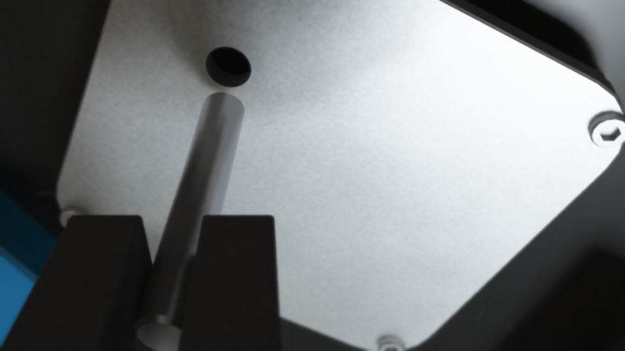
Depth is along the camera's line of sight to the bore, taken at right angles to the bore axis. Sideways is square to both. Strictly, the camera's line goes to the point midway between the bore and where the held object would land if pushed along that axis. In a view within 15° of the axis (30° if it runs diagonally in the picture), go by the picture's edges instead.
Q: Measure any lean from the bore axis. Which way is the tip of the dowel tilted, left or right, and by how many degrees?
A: Left, 4 degrees

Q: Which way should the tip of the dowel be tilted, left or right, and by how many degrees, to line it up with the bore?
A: Right, 4 degrees

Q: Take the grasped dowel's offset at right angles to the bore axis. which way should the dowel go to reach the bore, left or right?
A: left

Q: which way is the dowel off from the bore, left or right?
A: right

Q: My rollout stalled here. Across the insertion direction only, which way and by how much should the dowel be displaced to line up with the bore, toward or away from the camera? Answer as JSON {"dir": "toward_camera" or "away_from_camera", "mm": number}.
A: {"dir": "toward_camera", "mm": 3.1}

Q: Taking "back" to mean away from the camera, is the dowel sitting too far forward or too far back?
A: too far back
